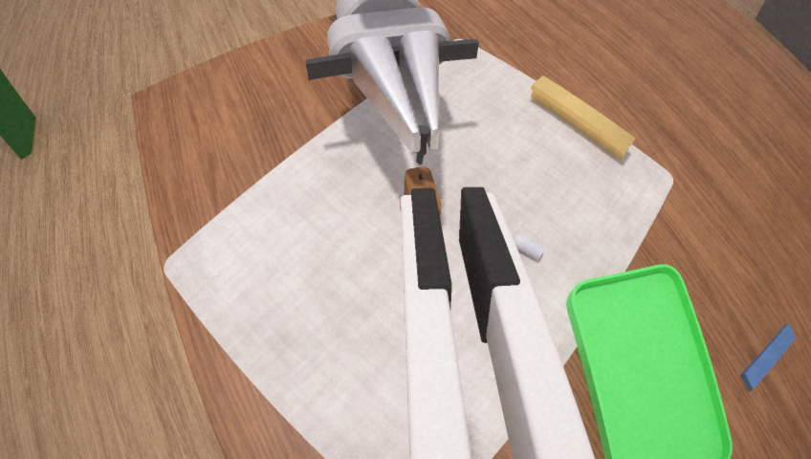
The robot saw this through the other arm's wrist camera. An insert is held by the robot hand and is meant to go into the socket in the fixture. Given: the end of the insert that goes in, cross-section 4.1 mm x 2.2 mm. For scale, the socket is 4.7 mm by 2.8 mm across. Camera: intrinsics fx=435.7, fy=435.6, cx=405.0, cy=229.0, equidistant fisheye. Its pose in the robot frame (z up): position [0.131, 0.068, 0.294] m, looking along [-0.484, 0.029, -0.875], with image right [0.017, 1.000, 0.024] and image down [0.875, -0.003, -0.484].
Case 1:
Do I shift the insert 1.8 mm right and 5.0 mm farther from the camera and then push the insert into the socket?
No. That move goes the wrong way. Turn the insert 31 degrees clockwise, as seen from its tail end. Move the insert 1.8 mm right and 5.0 mm closer to the camera. Then push it straight in.

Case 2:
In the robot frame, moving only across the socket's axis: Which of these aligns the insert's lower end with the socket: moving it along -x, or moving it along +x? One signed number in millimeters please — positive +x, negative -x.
5.2

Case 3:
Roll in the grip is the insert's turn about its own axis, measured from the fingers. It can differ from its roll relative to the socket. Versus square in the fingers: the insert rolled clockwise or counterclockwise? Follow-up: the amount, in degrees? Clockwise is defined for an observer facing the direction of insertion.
Hard to tell from this view: probably between 16 degrees counterclockwise and 64 degrees counterclockwise. A closer look or another angle would help.

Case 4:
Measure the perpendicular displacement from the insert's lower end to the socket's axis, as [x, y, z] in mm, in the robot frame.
[5.2, 1.2, 0.0]

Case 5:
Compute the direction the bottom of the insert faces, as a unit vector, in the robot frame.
[0.01, -0.04, -1.00]

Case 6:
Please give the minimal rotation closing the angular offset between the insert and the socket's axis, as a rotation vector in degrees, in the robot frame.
[2, 1, 0]
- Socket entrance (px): (420, 176)
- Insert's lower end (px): (419, 162)
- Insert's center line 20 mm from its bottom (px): (421, 143)
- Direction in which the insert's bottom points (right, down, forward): [-0.06, 0.49, 0.87]
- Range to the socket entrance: 29.9 cm
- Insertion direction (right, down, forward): [-0.02, 0.48, 0.87]
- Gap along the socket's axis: 9.0 mm
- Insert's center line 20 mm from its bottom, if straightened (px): (420, 143)
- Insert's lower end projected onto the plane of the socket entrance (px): (418, 170)
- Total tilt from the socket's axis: 2 degrees
